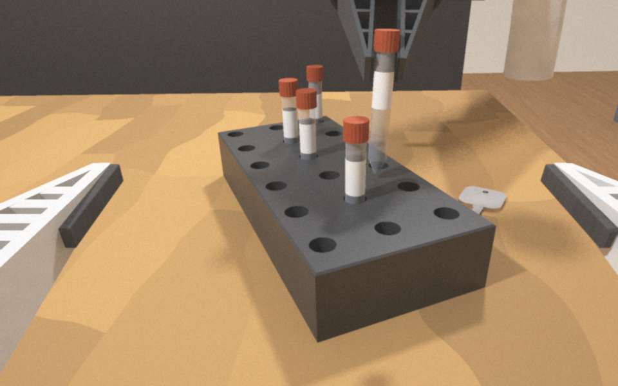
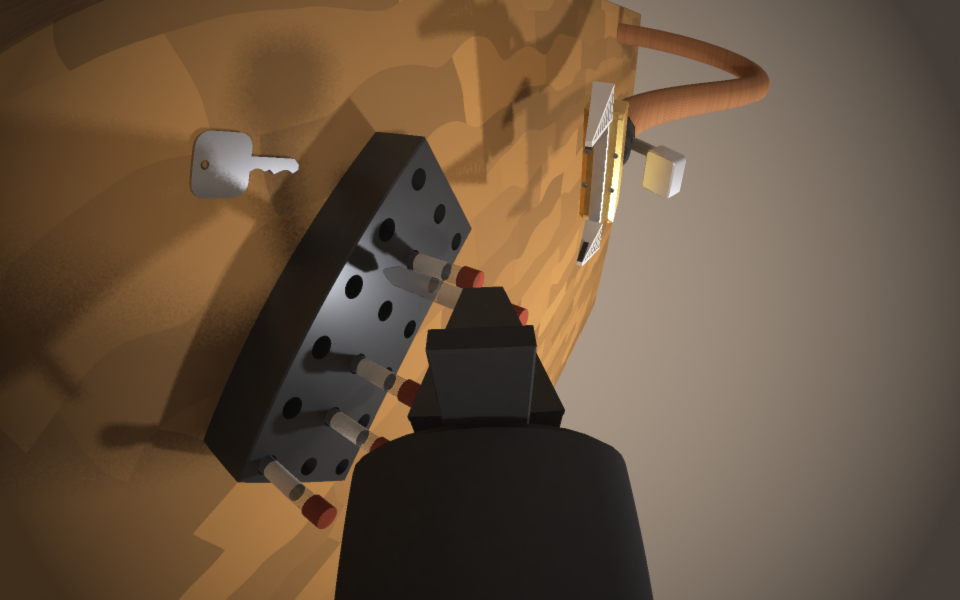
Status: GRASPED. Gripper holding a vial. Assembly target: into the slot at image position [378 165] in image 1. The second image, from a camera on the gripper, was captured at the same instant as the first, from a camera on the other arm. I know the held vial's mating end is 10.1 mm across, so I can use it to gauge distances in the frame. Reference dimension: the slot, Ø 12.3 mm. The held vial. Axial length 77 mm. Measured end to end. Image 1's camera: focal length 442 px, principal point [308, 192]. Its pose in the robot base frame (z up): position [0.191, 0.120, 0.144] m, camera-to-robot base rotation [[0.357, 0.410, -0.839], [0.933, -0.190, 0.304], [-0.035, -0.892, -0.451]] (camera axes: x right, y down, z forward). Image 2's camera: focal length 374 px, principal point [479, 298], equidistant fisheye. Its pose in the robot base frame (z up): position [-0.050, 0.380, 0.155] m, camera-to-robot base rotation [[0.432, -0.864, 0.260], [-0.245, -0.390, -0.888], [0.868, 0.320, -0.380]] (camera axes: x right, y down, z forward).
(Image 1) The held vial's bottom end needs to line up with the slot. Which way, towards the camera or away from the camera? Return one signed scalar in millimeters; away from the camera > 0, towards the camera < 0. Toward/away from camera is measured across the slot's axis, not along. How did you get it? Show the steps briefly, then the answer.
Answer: Image 1: tip at [376, 173], slot at [378, 165]
Image 2: tip at [384, 270], slot at [354, 287]
Let g be the gap along the axis, d the offset away from image 1's camera, and s the offset to the right in image 1
s ≈ -1.2 mm
In image 1 it looks -4.5 mm out along the axis: 0.92 g + 0.39 d = -4.5
In image 2 it looks -13.6 mm across the axis (down is positive): 0.77 d - 0.64 s = -13.6
Solving: g = 3.0 mm, d = -18.7 mm
Answer: +18.7
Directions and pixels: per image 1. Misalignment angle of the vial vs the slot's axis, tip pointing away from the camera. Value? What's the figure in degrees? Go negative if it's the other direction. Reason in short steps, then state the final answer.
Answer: If it were straight, the vial would be seen about 66° from end-on
It's seen about 68° from end-on
Its back end leans 68 - 66 = 2° away from the camera, so its tip points towards the camera
Answer: -2
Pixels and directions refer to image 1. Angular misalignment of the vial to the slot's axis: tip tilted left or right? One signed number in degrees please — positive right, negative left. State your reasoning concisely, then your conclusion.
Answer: Tip at [376, 173]
50 mm back along its center line: [383, 84]
If it were straight, that would be at [379, 85]
The difference has a component of 3.7 px right
At about 1.95 px/mm, that's 3.7 / 1.95 = 1.9 mm
Its back end leans asin(1.9 / 50) = 2° that way, so its tip points left
Answer: -2
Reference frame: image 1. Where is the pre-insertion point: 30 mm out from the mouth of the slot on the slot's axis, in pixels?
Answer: [380, 117]
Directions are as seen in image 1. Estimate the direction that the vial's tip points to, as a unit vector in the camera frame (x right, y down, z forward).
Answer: [-0.01, 0.91, 0.42]
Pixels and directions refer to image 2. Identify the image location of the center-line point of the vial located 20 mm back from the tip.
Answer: [414, 282]
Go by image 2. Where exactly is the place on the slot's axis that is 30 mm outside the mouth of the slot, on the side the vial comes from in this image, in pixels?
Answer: [401, 307]
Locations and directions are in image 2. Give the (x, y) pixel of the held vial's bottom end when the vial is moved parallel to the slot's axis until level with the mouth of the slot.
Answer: [379, 269]
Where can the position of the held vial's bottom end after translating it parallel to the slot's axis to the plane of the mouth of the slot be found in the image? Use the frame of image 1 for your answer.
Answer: [375, 178]
